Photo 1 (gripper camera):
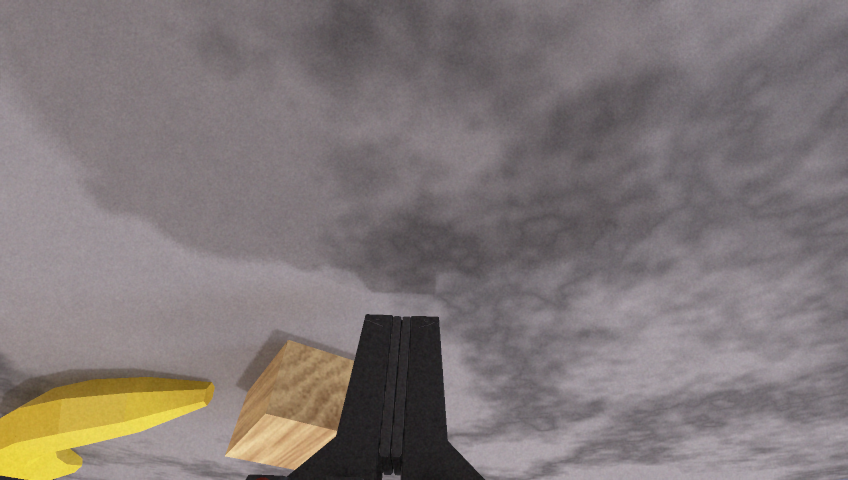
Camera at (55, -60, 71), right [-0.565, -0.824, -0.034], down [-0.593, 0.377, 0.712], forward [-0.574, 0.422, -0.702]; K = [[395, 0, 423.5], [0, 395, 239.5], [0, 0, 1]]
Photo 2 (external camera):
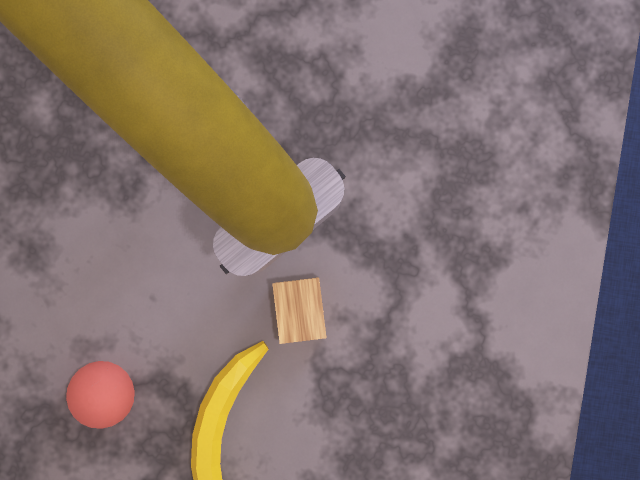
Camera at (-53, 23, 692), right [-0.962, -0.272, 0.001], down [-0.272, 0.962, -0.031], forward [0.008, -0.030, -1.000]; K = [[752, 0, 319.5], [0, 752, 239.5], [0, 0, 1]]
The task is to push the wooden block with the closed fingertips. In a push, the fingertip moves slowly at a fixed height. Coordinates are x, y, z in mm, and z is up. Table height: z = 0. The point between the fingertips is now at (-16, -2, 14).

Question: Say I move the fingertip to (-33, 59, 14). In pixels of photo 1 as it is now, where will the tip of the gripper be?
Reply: (293, 400)

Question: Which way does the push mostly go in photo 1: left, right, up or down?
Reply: left

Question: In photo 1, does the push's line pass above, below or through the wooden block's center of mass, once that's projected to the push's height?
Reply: Above it

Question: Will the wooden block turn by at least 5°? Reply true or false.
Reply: true

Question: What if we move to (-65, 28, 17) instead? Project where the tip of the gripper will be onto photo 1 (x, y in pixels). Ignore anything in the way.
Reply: (417, 421)

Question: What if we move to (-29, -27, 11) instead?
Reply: (511, 315)

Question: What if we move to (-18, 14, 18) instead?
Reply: (359, 362)

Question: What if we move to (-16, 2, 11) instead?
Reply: (391, 323)
